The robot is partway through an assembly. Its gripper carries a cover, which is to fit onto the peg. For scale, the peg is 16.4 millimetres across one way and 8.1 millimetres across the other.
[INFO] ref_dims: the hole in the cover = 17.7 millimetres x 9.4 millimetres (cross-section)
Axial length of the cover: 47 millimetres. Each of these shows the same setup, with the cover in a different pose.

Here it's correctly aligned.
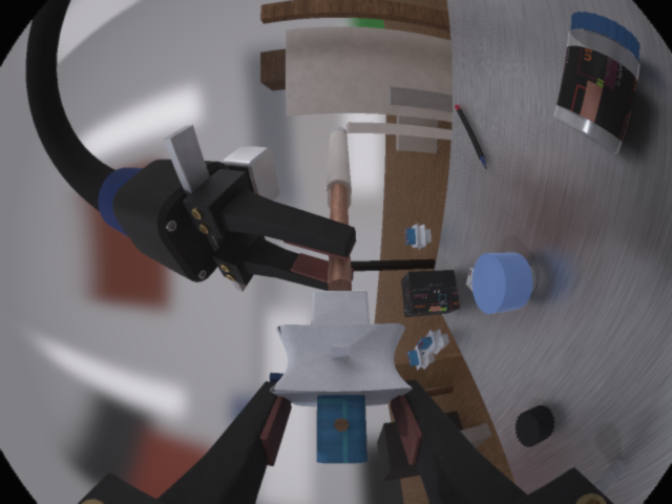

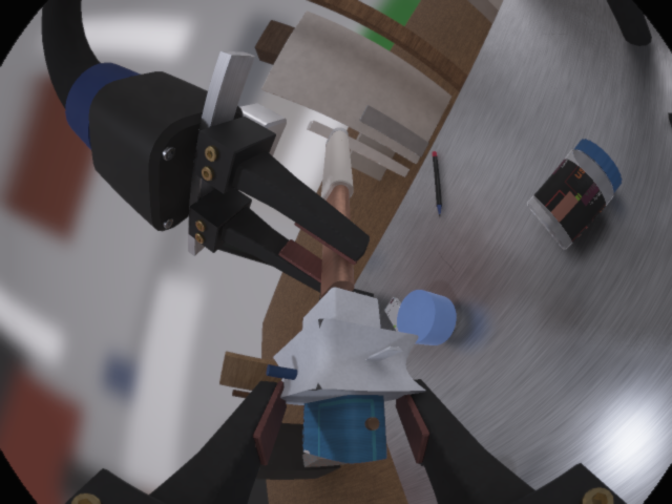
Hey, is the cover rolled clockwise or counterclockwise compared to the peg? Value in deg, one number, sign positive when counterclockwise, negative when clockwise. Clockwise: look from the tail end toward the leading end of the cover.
0

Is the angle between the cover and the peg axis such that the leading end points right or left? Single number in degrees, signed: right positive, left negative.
0

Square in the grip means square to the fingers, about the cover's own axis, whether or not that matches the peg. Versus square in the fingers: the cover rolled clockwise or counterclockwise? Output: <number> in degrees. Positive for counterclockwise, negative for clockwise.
-29

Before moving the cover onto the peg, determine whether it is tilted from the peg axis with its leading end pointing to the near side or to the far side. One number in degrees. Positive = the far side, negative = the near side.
0

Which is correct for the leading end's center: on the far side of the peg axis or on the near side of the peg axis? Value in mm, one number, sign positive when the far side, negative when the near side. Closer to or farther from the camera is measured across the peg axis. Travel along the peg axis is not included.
0

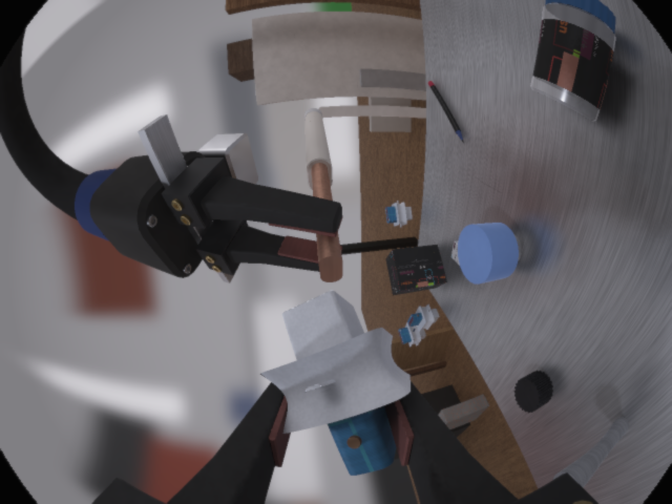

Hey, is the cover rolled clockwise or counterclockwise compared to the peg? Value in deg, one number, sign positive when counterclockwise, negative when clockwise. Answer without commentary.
19

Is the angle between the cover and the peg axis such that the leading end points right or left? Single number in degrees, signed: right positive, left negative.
-14

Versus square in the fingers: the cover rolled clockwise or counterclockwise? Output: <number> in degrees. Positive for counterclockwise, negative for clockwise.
17

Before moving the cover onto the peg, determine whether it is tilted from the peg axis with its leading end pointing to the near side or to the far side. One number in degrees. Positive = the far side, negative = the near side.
-8

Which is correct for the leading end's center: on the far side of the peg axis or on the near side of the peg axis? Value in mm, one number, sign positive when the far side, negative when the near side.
0
